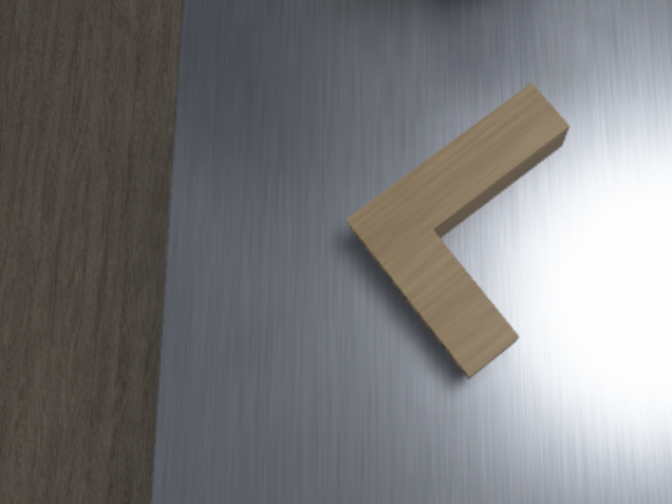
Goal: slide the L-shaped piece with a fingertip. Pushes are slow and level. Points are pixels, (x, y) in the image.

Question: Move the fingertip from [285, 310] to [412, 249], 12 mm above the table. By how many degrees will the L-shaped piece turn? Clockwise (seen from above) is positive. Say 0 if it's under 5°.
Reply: 0
